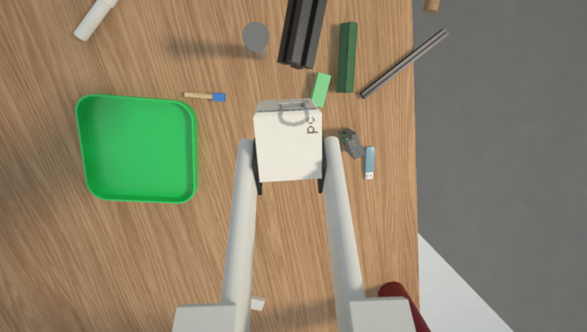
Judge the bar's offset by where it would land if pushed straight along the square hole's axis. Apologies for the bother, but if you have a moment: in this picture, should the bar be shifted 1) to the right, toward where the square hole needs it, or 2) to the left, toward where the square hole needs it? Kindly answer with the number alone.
2
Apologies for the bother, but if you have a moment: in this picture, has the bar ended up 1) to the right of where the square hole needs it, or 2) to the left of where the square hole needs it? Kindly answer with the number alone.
1
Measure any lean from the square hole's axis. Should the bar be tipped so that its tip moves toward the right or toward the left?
Its tip should move toward the right.
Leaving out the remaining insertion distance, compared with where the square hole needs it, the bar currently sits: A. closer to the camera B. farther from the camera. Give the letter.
A
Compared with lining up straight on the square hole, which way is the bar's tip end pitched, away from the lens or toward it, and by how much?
Toward the lens, 13°
